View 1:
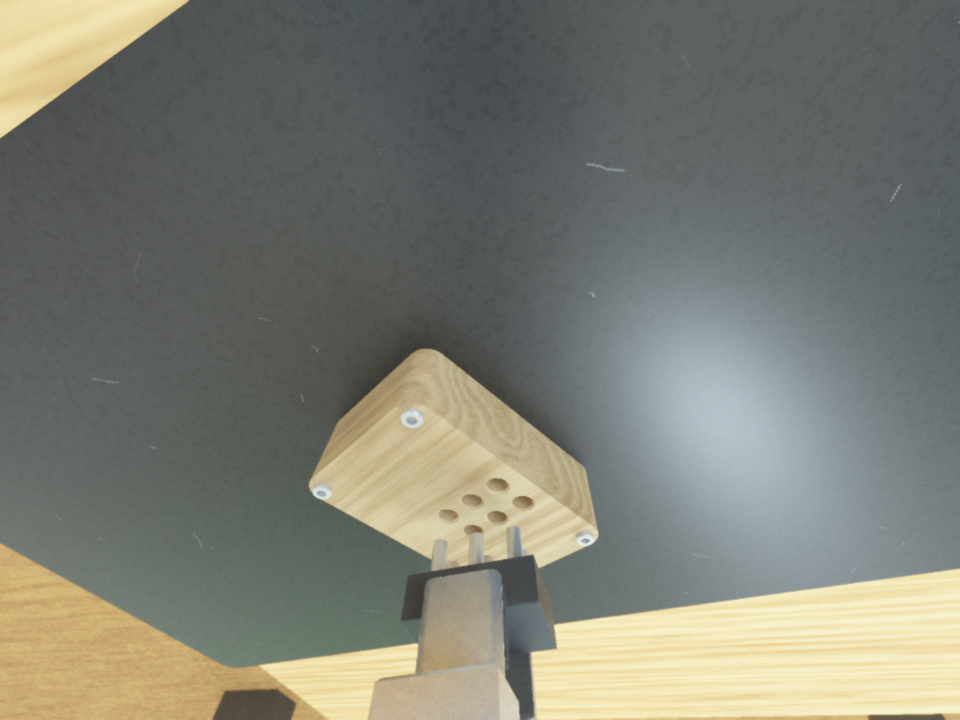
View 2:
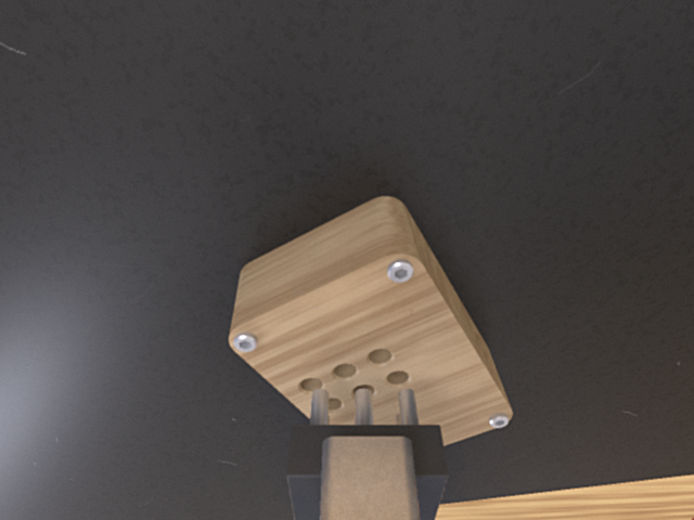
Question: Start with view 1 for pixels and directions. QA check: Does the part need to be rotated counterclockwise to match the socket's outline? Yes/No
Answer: Yes
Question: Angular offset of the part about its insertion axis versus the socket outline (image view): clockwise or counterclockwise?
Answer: clockwise
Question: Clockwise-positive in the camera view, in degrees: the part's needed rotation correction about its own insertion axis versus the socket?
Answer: -30°
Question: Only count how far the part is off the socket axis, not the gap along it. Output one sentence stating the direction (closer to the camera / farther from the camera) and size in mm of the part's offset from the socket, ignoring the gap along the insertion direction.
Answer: The part is 4.3 mm farther from the camera.
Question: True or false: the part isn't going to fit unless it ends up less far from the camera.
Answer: True
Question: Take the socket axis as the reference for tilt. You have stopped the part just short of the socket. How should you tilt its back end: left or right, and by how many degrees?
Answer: Left, 2°
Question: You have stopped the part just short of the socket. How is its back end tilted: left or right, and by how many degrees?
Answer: Right, 2°
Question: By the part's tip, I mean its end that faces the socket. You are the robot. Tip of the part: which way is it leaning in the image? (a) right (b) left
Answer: b
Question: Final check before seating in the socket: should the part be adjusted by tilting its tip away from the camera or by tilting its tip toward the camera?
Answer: It should be adjusted by tilting its tip 4° toward the camera.
